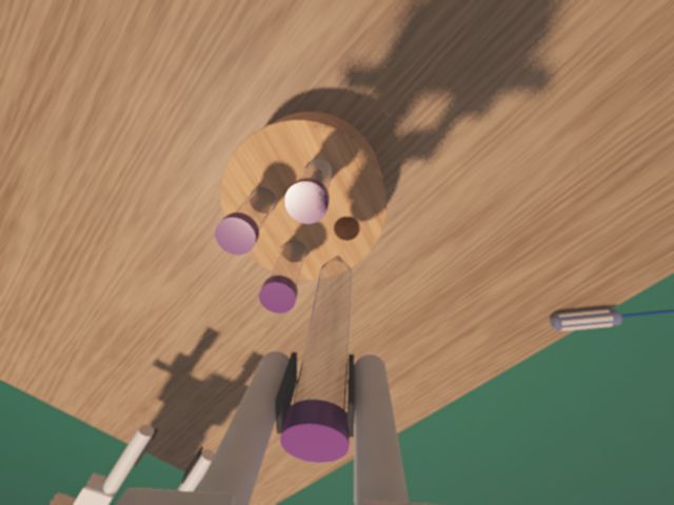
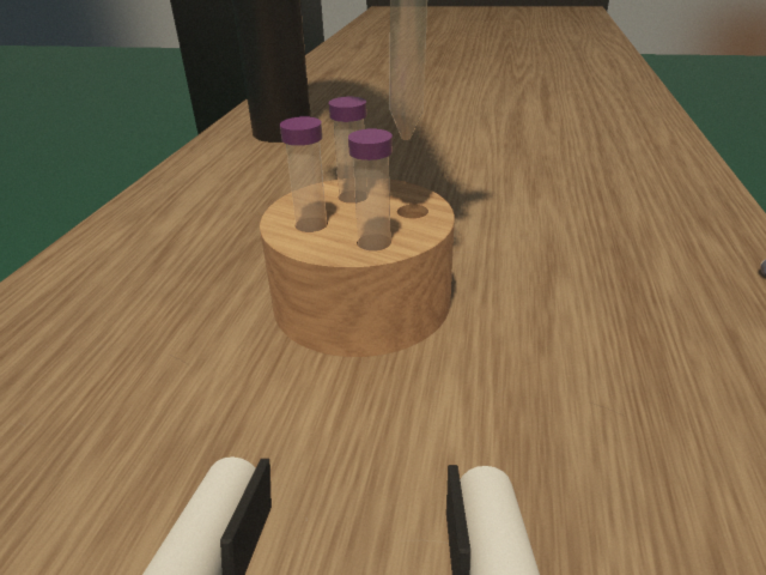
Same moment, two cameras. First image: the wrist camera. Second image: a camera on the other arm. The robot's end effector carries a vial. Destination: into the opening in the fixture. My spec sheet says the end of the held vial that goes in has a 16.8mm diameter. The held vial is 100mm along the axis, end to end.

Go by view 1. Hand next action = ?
Tilt the vial's back end 4° towards the camera, pivoting on its tip. Shift the vial 4.1 mm right. Then push it straight in.

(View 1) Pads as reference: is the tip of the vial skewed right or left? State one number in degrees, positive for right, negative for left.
1
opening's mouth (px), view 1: [346, 228]
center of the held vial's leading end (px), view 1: [337, 258]
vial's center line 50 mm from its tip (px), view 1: [329, 323]
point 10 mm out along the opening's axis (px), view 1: [346, 234]
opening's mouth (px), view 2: [412, 211]
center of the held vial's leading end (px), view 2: [406, 138]
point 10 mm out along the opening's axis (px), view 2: [412, 194]
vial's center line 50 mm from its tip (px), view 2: [408, 35]
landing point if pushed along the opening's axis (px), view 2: [406, 212]
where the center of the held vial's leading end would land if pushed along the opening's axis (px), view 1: [340, 227]
